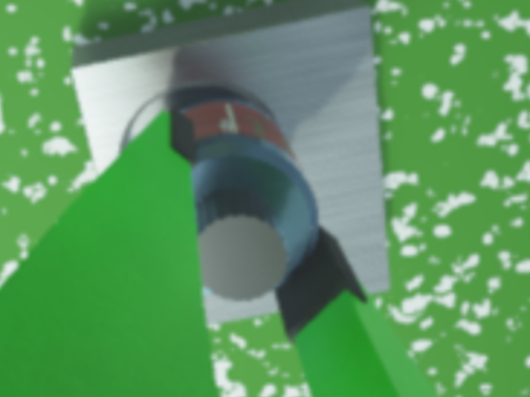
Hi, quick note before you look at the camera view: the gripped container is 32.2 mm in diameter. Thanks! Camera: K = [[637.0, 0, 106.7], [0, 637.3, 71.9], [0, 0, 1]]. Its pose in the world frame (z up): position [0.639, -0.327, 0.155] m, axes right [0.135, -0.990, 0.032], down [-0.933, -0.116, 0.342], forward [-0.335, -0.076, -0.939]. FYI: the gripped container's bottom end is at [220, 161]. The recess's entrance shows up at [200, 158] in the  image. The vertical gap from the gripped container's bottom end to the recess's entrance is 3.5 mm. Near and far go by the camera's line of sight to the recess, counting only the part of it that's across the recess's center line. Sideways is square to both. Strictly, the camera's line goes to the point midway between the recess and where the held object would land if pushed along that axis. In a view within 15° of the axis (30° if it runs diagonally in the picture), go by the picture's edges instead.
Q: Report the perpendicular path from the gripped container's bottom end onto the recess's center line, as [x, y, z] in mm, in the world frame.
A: [-1.5, 3.8, 0.0]

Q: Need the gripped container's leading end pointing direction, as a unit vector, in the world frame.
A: [-0.10, -0.15, -0.98]

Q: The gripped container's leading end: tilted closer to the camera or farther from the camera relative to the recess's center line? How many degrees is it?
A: 9 degrees farther

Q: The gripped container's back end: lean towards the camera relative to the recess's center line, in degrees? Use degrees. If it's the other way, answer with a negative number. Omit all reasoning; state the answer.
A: 9

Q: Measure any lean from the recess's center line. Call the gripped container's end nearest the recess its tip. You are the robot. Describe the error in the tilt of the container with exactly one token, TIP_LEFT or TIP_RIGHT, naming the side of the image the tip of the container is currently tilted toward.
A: TIP_RIGHT
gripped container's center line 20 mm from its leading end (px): [227, 196]
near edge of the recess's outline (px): [175, 93]
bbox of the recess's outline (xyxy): [125, 88, 275, 222]
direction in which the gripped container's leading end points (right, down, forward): [0.10, -0.23, 0.97]
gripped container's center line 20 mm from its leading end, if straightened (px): [239, 206]
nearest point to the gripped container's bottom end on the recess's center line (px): [203, 165]
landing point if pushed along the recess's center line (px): [217, 154]
